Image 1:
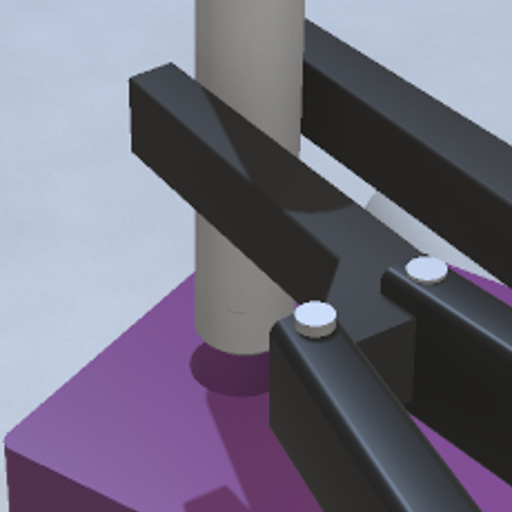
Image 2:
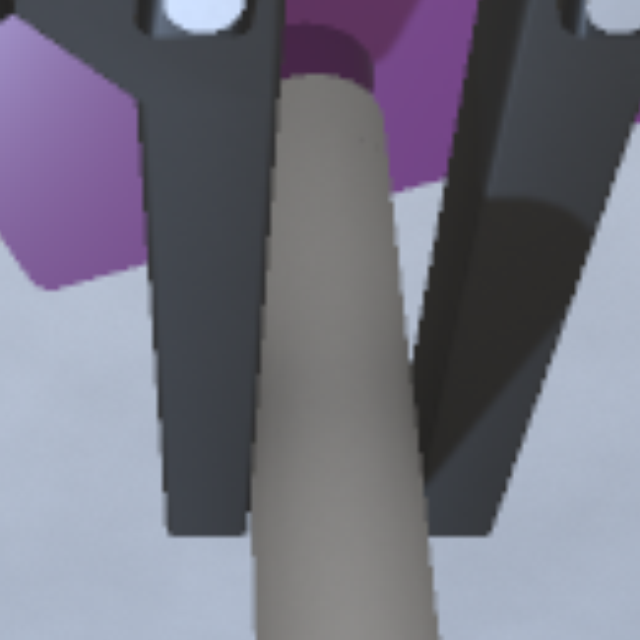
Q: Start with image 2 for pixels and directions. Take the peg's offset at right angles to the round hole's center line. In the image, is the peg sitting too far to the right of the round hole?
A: Yes
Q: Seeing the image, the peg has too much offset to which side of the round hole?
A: The right
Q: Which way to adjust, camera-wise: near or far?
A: Far.
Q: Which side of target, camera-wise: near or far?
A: Near.
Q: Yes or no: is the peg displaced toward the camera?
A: Yes
